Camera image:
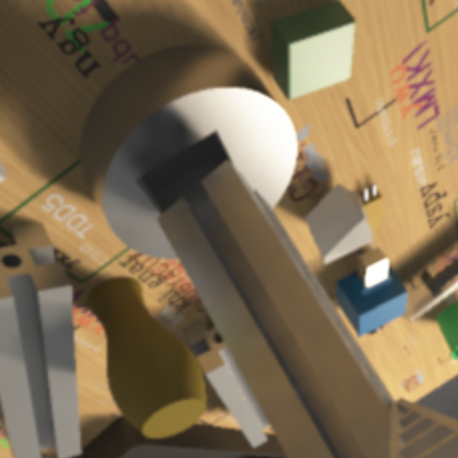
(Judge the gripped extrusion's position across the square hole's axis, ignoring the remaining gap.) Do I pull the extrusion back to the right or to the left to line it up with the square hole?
left
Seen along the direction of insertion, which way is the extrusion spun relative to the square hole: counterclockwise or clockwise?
It's spun counterclockwise.
